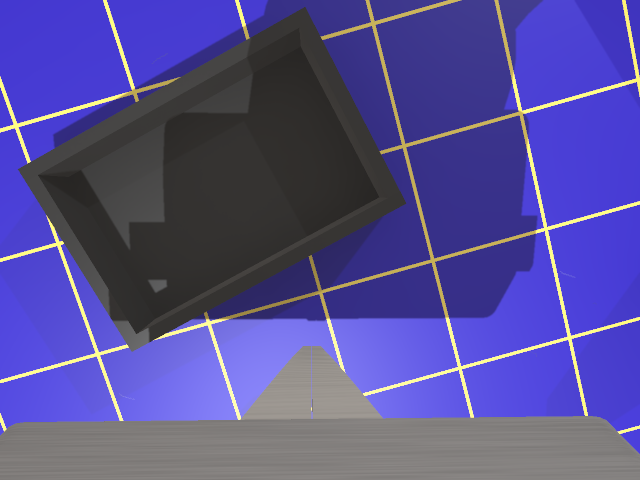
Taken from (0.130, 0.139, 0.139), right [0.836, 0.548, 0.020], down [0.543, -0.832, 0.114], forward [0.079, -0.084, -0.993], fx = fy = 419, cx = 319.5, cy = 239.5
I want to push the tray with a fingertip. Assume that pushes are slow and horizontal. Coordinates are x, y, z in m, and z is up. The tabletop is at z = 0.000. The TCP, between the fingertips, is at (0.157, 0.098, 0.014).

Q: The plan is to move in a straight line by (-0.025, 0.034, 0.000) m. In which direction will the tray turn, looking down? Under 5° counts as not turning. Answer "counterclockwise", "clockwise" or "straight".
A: counterclockwise

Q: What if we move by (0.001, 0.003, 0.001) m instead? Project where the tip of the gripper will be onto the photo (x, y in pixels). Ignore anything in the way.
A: (319, 346)

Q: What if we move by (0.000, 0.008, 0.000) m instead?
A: (325, 330)
